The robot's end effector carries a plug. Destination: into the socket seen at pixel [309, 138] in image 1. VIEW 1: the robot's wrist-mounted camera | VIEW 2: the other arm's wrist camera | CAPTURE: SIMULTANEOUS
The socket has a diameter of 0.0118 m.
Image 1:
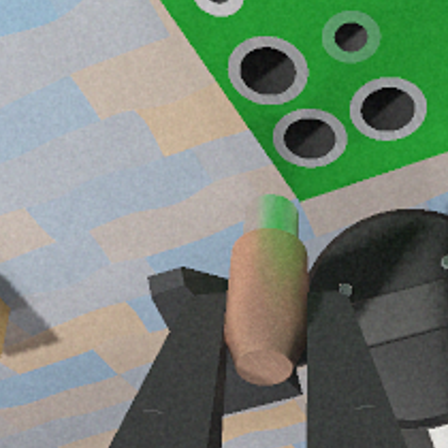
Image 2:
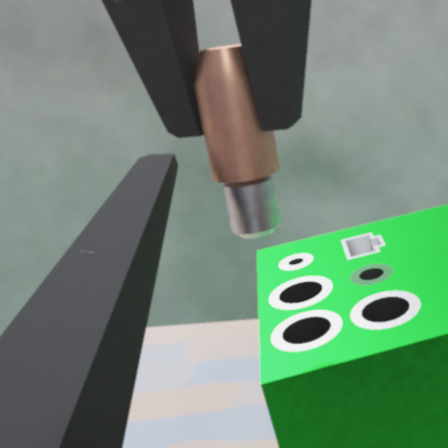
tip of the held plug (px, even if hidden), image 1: [271, 210]
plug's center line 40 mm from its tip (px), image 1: [264, 360]
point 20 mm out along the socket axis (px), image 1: [306, 201]
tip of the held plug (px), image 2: [257, 232]
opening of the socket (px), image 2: [306, 330]
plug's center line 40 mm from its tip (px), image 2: [224, 55]
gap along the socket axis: 25 mm
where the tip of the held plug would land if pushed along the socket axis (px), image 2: [282, 326]
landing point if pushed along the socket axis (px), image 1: [278, 132]
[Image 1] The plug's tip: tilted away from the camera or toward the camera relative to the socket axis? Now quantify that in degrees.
away, 5°
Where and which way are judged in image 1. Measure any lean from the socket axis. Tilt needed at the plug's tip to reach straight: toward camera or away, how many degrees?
Toward, 5°
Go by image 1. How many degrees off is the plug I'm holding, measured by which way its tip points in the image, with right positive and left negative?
-2°
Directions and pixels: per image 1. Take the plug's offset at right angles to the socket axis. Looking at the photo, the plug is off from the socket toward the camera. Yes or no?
Yes
